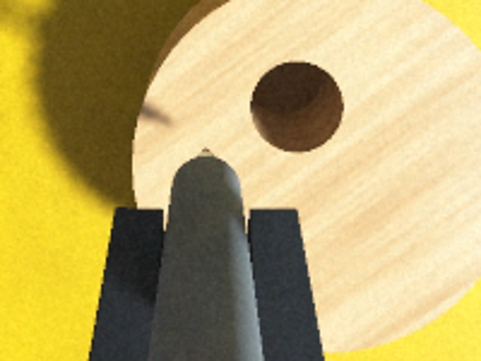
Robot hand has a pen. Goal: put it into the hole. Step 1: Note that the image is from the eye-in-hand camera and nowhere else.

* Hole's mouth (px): (296, 107)
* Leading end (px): (206, 151)
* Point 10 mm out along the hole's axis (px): (302, 120)
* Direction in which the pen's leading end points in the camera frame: [0.04, -0.04, 1.00]
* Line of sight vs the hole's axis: 14°
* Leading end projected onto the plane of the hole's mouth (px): (206, 138)

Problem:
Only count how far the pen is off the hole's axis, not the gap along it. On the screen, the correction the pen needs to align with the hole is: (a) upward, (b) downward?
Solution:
(a) upward

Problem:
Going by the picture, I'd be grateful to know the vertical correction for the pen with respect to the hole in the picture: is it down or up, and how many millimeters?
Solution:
Up, 5.8 mm

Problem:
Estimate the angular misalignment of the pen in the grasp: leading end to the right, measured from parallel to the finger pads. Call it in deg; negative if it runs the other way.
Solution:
0

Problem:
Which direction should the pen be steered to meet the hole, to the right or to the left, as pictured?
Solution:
It should be steered to the right.

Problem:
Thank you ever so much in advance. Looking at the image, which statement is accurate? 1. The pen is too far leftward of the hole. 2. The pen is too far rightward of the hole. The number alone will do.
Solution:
1

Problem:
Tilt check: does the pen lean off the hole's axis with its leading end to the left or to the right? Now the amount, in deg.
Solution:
0°

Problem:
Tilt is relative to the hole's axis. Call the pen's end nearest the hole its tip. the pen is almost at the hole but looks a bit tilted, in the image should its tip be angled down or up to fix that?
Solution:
its tip should be angled up.

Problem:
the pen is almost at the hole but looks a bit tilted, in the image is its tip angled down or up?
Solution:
its tip is angled down.
